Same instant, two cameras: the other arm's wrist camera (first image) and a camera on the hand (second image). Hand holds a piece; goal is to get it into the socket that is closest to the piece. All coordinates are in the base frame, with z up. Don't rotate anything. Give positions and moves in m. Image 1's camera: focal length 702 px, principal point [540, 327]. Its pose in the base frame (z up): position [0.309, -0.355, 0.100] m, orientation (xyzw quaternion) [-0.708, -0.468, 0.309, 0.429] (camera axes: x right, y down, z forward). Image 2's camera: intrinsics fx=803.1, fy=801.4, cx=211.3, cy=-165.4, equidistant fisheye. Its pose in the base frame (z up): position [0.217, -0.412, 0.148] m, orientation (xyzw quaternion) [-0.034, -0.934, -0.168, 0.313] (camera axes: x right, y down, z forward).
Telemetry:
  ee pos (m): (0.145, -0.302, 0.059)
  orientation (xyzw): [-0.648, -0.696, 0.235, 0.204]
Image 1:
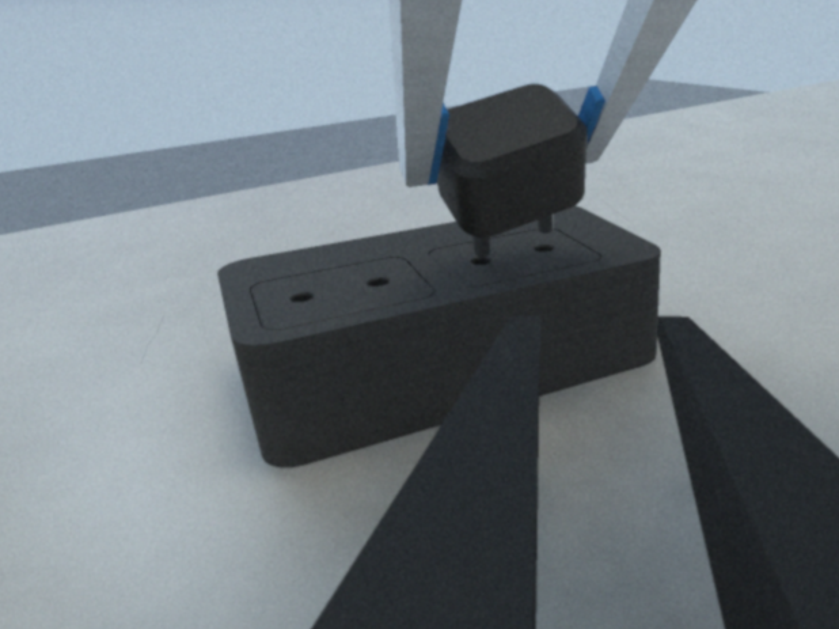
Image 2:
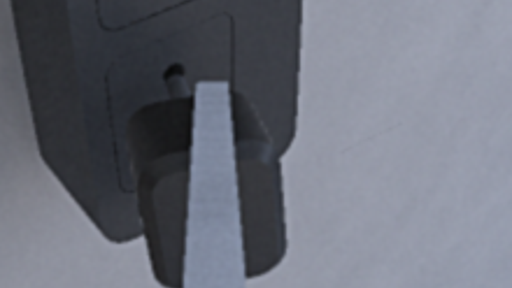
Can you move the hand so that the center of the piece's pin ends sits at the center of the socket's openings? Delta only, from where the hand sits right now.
(-0.002, 0.000, -0.004)
